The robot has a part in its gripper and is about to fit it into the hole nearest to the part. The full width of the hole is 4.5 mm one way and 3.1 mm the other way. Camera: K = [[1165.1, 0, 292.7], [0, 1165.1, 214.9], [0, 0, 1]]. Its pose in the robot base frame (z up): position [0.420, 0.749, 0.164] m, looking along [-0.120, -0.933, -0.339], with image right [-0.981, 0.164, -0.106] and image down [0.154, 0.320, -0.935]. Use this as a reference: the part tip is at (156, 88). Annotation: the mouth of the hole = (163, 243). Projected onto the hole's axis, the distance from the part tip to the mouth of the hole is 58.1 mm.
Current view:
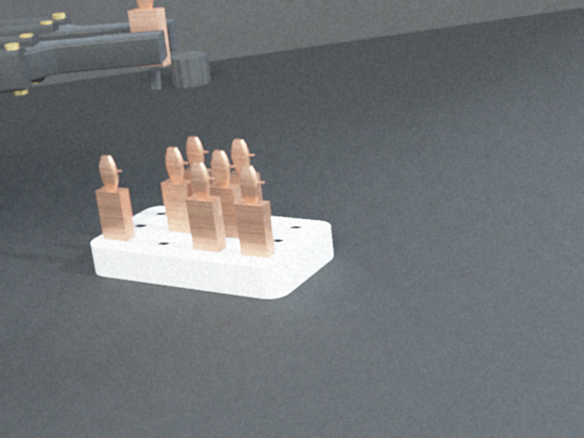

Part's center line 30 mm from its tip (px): (145, 2)
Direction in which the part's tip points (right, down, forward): [0.09, 0.95, 0.30]
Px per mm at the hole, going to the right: 2.7
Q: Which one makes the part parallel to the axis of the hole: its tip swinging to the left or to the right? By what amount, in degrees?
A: Right, 1°
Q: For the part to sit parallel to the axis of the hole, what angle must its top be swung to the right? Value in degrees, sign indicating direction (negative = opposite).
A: -1
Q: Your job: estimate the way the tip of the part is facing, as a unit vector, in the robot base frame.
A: [0.02, 0.04, -1.00]
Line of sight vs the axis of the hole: 70°
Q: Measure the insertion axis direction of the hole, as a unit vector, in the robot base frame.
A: [0.00, 0.00, -1.00]
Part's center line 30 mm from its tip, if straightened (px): (143, 3)
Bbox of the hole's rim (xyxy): [158, 241, 169, 245]
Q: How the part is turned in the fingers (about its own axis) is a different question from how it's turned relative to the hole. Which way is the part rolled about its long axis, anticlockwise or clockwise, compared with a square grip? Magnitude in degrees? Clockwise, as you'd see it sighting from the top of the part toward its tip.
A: Unclear from this view: probably between 28° clockwise and 13° anticlockwise. I'd look again from closer, or from another side.
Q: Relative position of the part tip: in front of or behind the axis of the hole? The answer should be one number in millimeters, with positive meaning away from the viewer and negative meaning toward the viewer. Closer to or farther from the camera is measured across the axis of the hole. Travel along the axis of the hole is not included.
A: -1.7
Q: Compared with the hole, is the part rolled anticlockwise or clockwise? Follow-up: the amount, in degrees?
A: Unclear from this view: somewhere between 20° clockwise and 22° anticlockwise. A closer look or another angle would help.
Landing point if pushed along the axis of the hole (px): (179, 242)
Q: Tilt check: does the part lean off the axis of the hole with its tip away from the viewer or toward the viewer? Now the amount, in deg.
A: Toward, 2°
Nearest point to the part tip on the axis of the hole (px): (139, 89)
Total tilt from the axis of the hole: 3°
